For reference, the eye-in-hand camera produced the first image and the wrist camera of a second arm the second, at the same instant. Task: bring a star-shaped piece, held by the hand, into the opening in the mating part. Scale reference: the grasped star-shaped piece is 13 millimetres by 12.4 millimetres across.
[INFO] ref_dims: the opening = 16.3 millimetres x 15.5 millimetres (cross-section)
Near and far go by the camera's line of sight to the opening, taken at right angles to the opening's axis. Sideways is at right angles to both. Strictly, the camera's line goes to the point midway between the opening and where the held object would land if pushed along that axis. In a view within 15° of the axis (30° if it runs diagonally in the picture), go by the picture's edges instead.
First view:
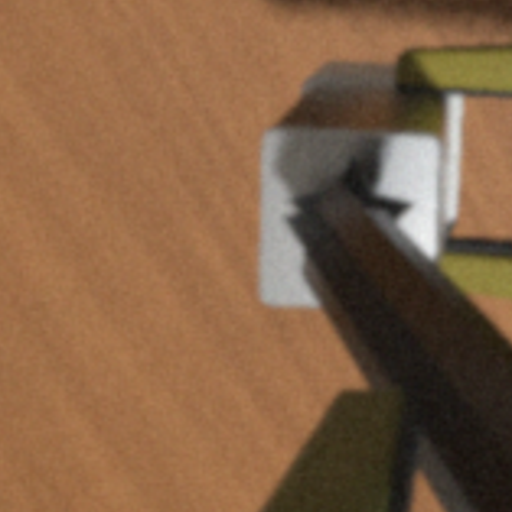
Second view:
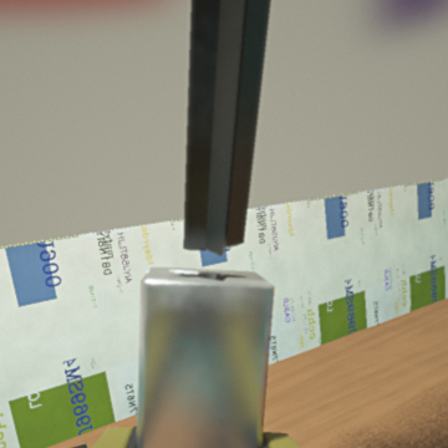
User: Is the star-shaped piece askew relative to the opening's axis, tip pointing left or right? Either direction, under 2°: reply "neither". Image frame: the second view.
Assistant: neither
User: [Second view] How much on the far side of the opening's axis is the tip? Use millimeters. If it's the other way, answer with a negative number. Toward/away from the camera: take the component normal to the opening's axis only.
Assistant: 1.4
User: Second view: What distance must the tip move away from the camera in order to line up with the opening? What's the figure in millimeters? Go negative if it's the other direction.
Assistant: -1.4
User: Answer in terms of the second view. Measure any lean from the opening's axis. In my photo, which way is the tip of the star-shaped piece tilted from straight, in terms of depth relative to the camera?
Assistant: Away from the camera
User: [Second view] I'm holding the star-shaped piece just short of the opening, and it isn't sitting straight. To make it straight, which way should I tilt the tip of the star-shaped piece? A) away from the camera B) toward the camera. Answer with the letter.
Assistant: B
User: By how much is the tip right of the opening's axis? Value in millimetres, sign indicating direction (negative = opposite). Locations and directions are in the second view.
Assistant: 0.7
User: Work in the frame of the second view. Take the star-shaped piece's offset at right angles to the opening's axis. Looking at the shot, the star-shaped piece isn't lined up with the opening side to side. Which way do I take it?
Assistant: Left
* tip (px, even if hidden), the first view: (332, 228)
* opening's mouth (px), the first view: (349, 221)
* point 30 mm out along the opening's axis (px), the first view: (313, 299)
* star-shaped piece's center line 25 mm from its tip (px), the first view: (384, 294)
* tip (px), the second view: (210, 245)
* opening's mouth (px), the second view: (205, 274)
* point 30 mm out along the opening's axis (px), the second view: (213, 118)
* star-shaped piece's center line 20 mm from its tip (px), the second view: (217, 142)
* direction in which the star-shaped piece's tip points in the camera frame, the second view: [-0.05, 0.86, 0.51]
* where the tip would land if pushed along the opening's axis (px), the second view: (208, 274)
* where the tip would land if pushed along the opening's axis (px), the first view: (339, 215)
